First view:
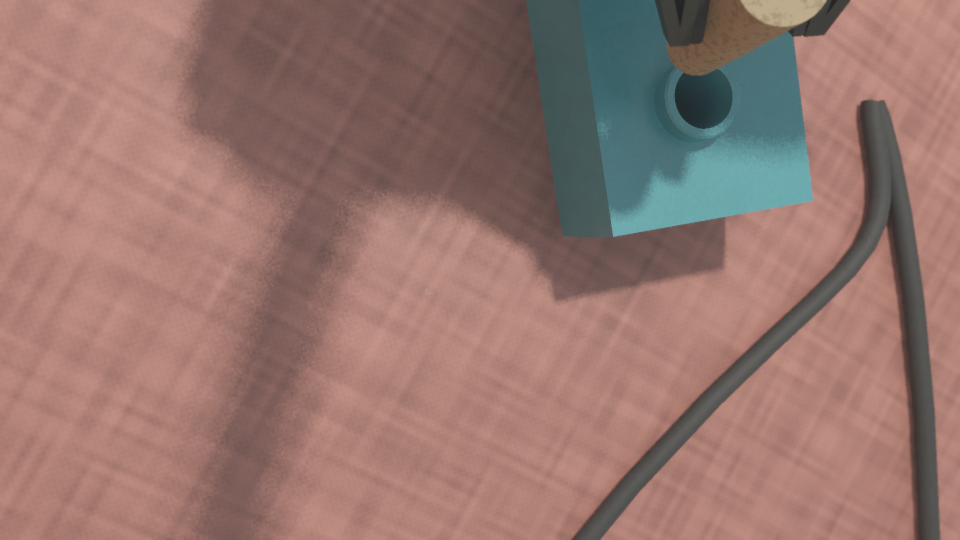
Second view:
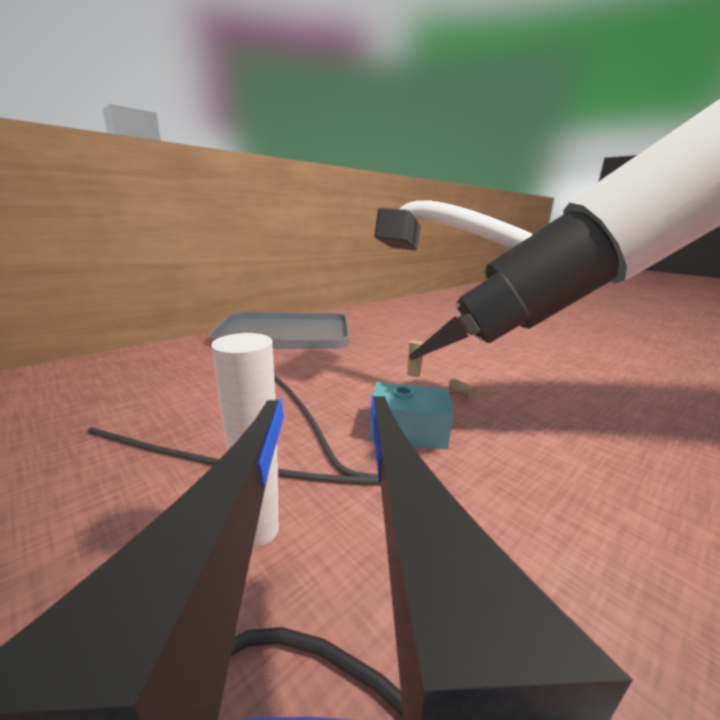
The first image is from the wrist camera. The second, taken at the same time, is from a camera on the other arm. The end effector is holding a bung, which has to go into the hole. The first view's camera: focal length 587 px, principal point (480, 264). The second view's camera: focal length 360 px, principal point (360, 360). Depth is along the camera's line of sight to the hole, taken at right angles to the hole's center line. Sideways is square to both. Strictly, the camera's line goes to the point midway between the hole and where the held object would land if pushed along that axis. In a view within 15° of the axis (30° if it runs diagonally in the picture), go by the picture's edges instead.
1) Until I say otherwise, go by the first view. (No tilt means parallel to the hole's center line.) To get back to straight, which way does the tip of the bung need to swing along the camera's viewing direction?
Toward the camera
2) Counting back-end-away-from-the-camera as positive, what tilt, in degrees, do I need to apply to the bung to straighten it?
9 degrees
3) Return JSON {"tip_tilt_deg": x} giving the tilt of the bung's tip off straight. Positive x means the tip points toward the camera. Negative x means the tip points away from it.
{"tip_tilt_deg": -9}
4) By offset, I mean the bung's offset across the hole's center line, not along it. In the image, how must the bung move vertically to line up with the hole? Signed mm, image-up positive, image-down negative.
-8.7 mm
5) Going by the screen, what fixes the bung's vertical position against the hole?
Bring it lower
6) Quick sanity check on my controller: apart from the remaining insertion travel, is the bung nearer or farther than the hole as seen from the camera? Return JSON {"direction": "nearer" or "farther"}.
{"direction": "nearer"}
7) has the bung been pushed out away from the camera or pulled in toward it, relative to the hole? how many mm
pulled in toward the camera, 4.5 mm
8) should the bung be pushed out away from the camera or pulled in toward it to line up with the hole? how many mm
pushed out away from the camera, 4.5 mm
